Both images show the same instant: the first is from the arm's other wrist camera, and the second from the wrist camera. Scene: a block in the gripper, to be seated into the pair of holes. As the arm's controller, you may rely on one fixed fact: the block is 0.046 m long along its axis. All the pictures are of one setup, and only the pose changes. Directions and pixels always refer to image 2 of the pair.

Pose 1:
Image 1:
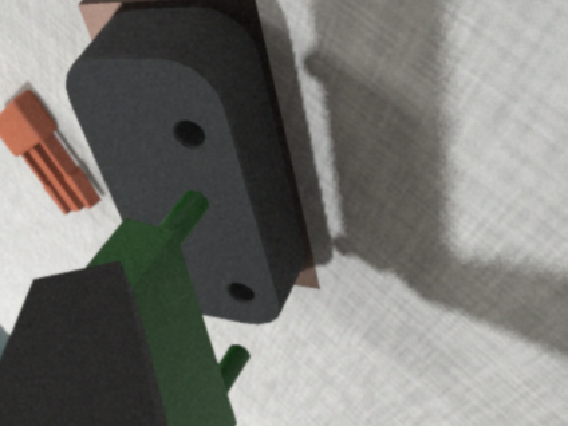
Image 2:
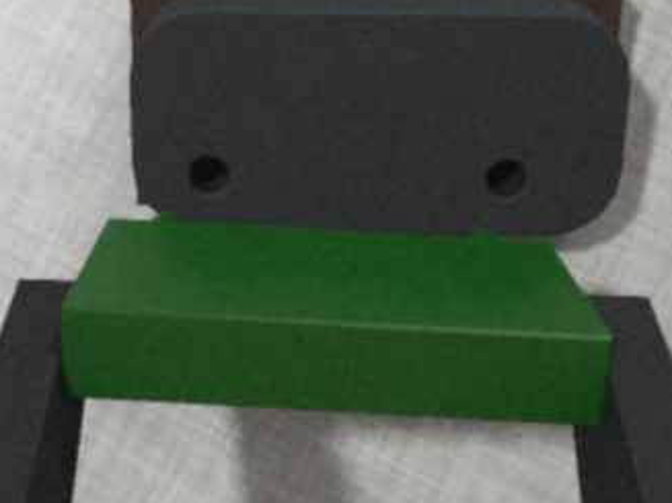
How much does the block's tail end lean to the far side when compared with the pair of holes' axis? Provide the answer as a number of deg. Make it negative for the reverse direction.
-5.6

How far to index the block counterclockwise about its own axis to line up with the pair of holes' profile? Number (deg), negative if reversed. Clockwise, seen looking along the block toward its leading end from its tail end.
2.6

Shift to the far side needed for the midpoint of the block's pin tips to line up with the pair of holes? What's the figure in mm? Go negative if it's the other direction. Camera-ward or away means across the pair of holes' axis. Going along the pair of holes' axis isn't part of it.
-4.2

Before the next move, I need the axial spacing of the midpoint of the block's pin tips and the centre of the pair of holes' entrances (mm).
11.4

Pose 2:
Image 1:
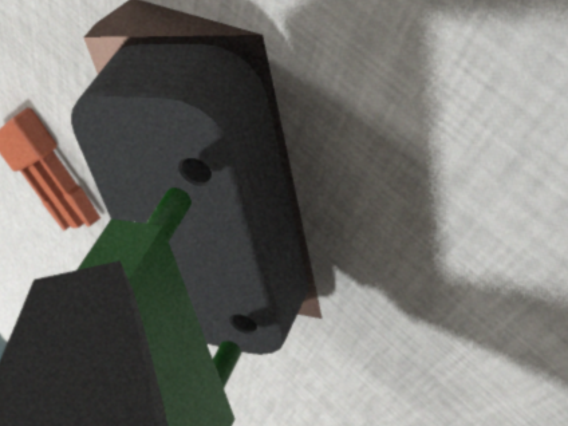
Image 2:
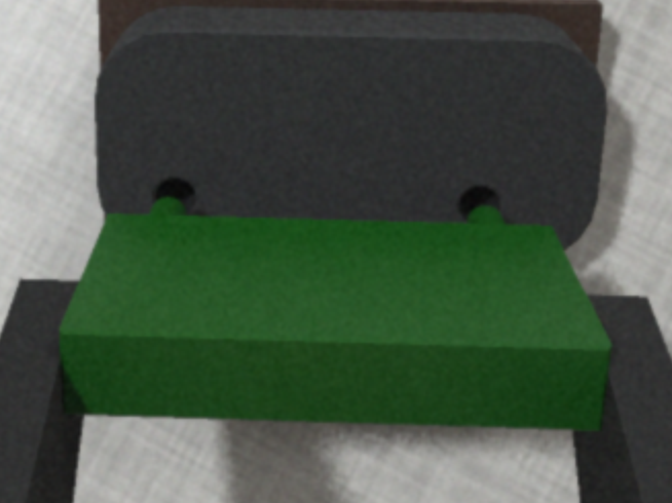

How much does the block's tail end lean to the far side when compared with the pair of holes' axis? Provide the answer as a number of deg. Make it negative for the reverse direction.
0.0

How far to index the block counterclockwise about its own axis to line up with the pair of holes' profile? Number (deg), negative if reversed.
0.0

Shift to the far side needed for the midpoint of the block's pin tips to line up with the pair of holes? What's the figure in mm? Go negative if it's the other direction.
0.3

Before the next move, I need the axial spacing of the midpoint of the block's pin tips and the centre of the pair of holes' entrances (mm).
6.2

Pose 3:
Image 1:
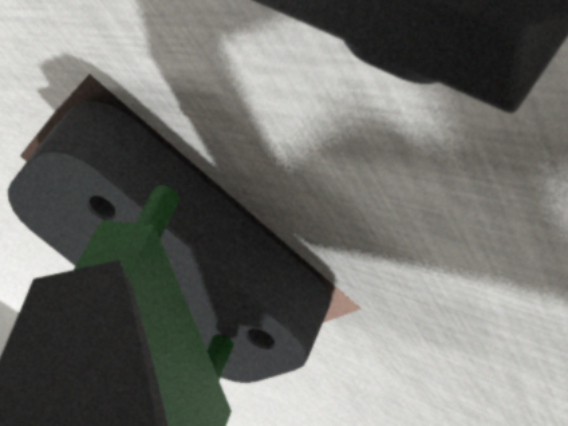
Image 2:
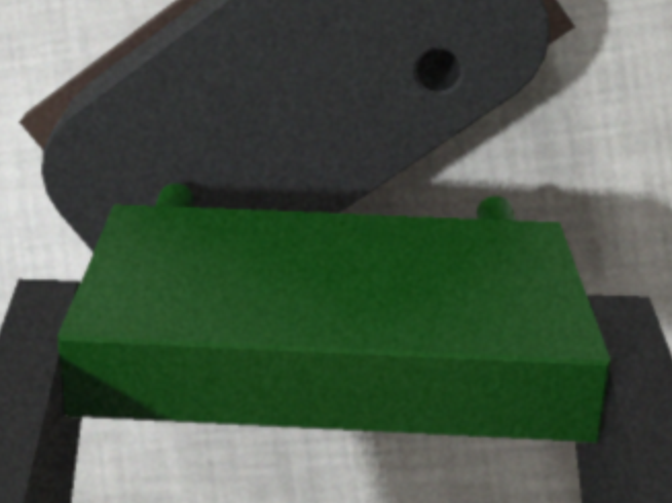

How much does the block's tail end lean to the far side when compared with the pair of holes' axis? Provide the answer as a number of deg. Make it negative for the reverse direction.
2.9

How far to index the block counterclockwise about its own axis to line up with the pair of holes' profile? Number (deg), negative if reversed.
38.0

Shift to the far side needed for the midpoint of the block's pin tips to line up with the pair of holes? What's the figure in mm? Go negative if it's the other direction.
-5.7

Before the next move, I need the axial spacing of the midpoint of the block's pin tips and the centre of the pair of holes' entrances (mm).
2.0

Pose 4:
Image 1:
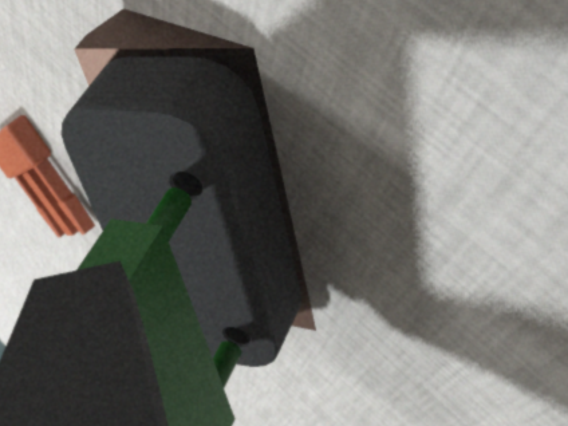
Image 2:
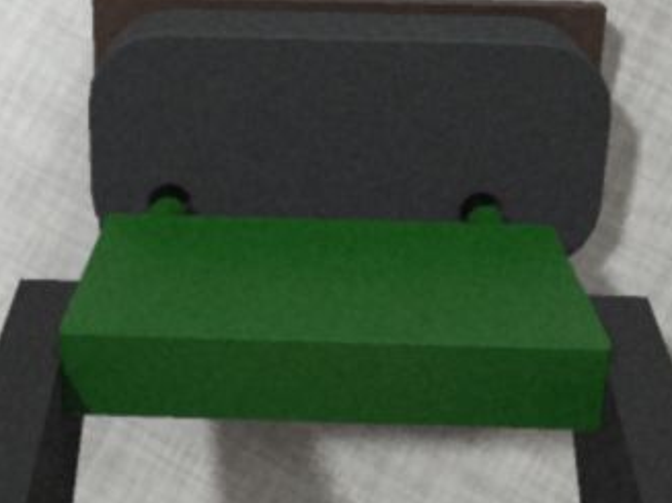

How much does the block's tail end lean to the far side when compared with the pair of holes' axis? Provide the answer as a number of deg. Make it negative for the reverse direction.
0.0

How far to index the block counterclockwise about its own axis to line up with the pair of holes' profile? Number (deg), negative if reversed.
0.0

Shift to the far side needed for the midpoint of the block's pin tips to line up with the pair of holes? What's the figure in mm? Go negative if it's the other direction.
0.0

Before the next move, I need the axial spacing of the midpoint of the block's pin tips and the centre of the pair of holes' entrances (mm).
2.7
